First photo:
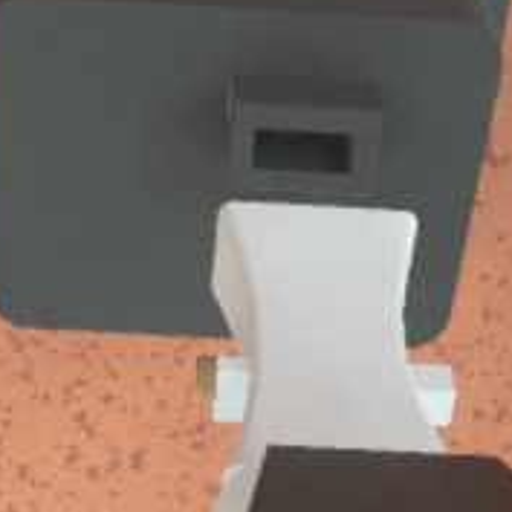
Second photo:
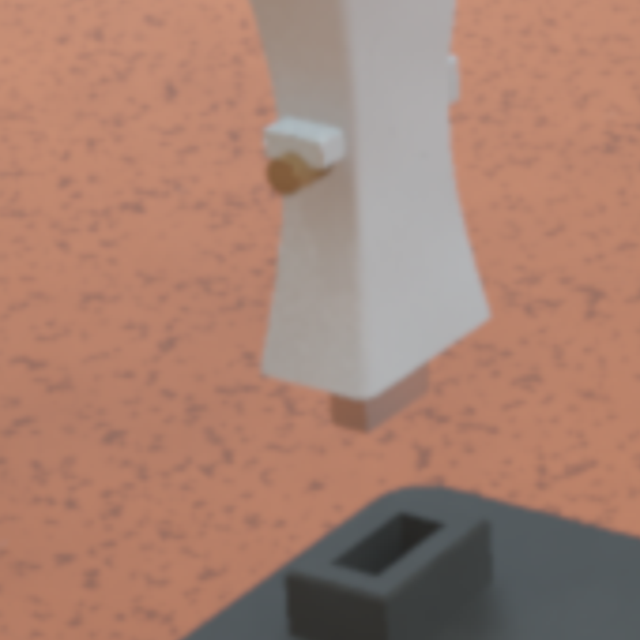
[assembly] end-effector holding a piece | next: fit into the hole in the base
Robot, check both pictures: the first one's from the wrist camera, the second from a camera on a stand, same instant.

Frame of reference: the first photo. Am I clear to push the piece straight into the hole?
Yes. It's lined up and straight, so guide it straight in.
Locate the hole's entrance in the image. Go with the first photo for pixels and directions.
[302, 151]
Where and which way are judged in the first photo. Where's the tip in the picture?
[309, 219]
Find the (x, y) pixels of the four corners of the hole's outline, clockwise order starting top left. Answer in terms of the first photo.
[255, 128], [355, 134], [349, 174], [251, 168]
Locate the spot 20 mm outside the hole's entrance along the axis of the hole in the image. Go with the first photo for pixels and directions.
[313, 261]
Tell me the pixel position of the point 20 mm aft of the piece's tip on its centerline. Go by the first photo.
[321, 343]
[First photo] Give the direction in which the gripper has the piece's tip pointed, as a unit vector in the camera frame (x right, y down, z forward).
[0.00, -0.64, 0.77]
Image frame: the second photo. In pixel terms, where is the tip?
[381, 408]
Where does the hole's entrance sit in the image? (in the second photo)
[388, 543]
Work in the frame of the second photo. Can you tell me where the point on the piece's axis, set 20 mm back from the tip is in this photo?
[368, 189]
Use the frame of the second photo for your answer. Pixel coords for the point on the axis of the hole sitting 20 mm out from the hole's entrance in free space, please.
[377, 332]
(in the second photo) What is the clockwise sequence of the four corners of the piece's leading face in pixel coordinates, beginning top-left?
[333, 425], [394, 384], [427, 392], [368, 434]
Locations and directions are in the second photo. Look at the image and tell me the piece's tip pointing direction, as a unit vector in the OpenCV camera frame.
[-0.04, 0.91, 0.42]
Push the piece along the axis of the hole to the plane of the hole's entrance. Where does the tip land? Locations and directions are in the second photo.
[388, 543]
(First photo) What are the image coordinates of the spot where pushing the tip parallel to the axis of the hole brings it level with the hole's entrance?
[302, 151]
